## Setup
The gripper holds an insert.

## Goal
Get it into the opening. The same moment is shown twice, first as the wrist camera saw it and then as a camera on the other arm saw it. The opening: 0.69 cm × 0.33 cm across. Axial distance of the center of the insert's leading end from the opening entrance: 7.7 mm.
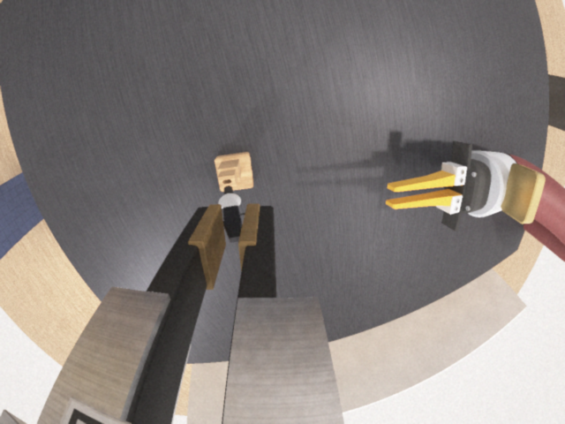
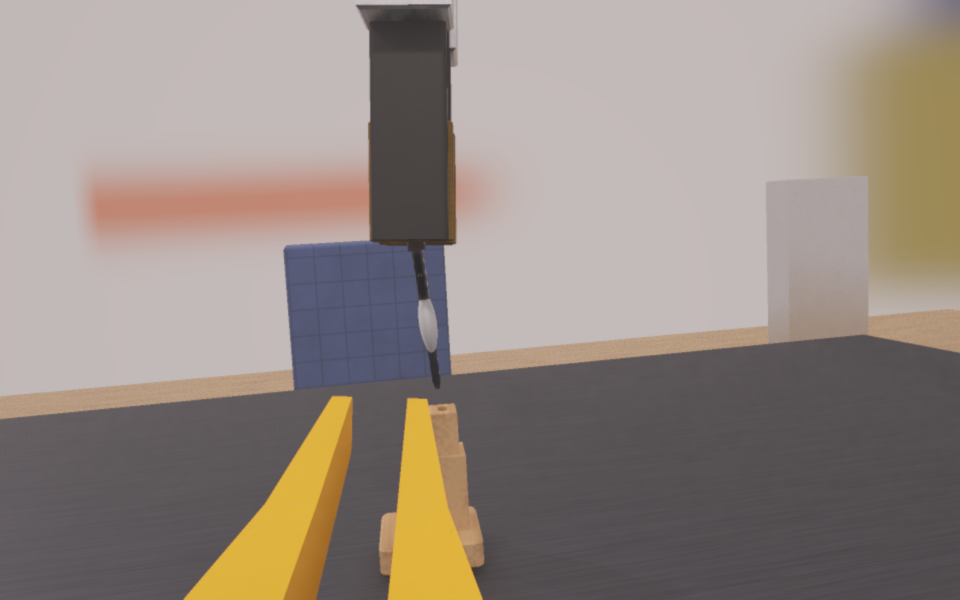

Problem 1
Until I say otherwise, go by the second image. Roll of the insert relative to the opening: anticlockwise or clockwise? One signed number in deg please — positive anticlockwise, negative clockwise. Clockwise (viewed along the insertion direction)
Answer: -2
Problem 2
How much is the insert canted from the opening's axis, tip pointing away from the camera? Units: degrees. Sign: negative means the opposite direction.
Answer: 8
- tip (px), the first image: (227, 186)
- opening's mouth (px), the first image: (227, 181)
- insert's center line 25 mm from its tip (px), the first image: (229, 203)
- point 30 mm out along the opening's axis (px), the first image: (222, 197)
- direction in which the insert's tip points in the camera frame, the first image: [-0.24, -0.53, 0.82]
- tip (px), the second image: (437, 387)
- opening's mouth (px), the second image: (442, 408)
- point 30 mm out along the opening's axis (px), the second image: (437, 321)
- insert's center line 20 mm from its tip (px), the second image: (429, 331)
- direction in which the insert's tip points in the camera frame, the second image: [0.13, 0.96, 0.23]
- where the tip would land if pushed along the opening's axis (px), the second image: (438, 409)
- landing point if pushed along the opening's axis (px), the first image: (228, 183)
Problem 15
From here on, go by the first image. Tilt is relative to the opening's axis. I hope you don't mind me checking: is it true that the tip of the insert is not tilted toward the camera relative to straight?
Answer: No
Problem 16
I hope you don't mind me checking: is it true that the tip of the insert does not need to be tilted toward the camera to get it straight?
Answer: Yes
